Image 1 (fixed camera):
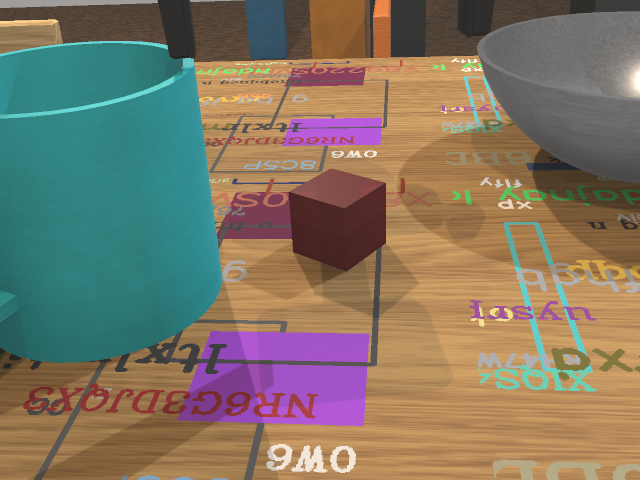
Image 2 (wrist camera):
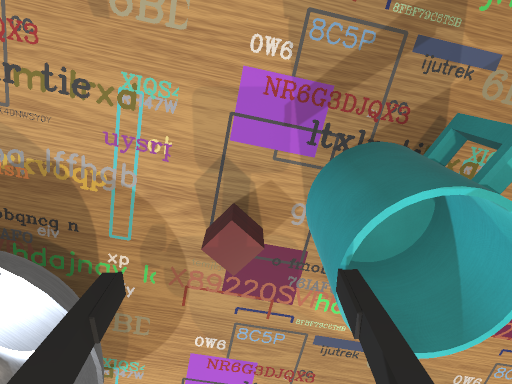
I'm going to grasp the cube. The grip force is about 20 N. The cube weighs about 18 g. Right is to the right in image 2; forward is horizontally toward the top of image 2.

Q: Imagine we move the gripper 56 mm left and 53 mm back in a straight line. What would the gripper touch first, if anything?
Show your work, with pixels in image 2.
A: Path of the gripper's tip: [231, 281] to [112, 379]
Height above the table: 87 mm to 87 mm
Nothing is in the way.
Answer: Nothing
